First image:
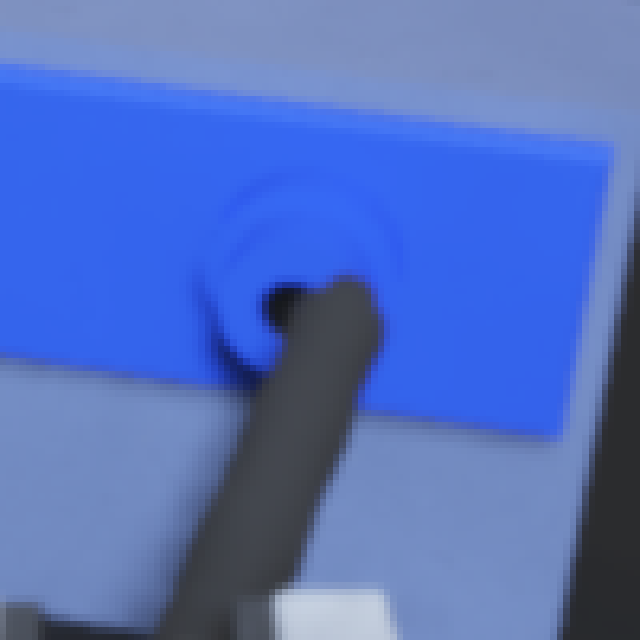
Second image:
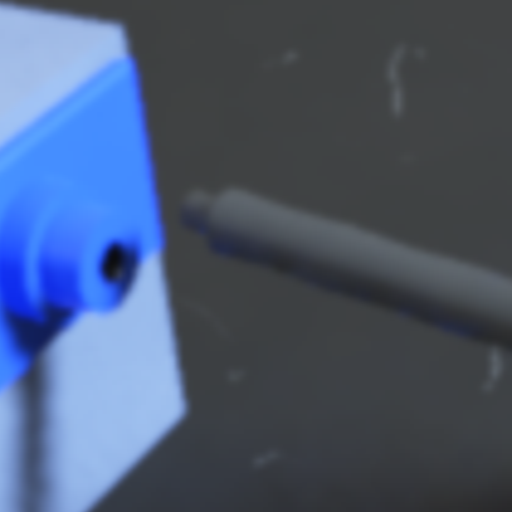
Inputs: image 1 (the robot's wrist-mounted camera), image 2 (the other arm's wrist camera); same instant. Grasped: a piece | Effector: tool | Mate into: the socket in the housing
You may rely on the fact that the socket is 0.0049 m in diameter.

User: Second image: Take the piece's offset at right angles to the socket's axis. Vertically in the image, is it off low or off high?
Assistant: High
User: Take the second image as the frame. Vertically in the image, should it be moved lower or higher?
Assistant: Lower
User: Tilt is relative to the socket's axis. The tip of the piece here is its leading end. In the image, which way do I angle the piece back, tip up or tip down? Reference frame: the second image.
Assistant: Tip down
